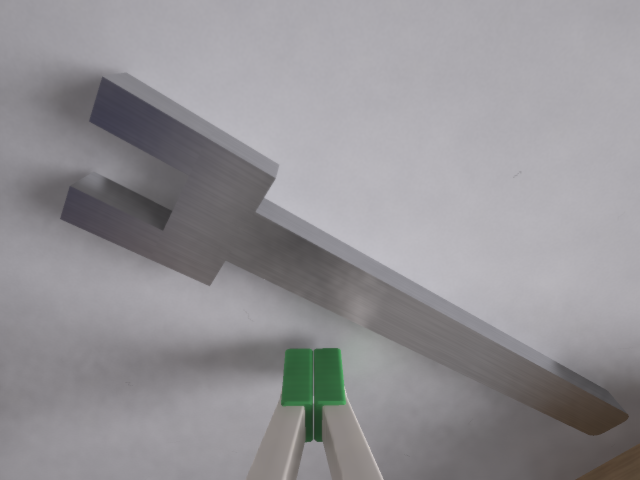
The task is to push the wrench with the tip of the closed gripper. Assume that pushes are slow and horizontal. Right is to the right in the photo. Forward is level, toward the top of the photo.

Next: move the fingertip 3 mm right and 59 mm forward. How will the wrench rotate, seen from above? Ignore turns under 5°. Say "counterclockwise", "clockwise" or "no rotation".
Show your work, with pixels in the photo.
The push goes from [313, 367] to [323, 222].
In the photo, it goes mostly up.
The center of mass is at [396, 307].
The push's line passes left of the center of mass.
Pushing up, left of the center of mass, turns it clockwise.
Answer: clockwise

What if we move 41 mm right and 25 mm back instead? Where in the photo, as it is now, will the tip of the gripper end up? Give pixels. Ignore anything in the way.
[415, 407]

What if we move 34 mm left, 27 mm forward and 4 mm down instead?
[208, 304]
